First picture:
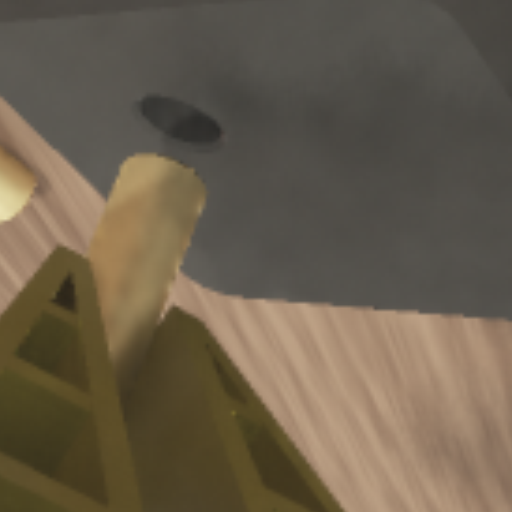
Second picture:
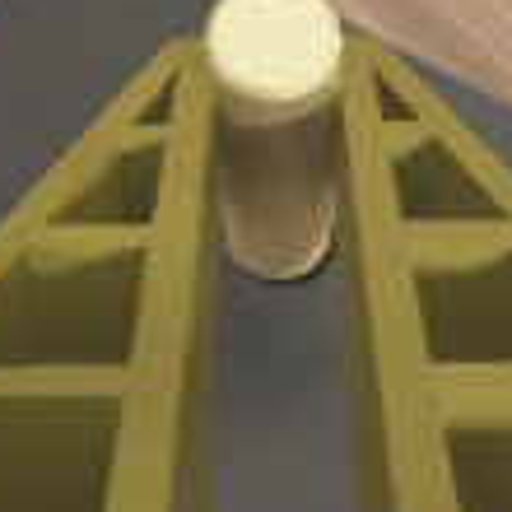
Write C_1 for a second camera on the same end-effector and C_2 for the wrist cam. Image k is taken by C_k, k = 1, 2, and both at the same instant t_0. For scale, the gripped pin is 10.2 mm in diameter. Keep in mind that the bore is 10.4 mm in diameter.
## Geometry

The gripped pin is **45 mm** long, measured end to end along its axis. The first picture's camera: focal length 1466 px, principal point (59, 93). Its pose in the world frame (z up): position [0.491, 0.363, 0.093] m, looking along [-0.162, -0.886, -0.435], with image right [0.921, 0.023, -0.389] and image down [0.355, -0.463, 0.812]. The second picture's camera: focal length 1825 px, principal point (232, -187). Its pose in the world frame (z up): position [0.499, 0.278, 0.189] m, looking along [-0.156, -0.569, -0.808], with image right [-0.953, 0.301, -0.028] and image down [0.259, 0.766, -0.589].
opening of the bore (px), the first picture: (178, 124)
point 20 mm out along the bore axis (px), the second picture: (282, 147)
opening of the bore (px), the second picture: (283, 234)
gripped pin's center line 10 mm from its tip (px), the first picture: (136, 249)
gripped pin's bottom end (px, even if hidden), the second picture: (278, 229)
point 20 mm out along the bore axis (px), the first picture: (115, 271)
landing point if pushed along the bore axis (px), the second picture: (278, 262)
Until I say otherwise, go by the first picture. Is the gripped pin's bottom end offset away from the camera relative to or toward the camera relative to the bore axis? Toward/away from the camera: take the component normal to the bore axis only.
toward
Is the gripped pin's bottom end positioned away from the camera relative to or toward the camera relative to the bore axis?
toward
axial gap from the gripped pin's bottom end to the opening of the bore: 8.0 mm
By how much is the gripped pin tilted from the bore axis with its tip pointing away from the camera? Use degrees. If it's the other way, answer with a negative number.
5
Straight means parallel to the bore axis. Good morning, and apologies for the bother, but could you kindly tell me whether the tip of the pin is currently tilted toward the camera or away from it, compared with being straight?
Away
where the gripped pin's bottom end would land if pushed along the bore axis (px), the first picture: (190, 118)
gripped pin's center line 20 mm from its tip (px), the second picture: (276, 155)
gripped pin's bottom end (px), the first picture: (166, 176)
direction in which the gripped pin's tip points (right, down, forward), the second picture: [0.03, 0.52, 0.85]
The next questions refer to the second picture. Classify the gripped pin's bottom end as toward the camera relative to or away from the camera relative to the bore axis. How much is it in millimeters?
toward, 2.9 mm
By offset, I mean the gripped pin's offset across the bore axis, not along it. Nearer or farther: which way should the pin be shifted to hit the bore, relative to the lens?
Farther
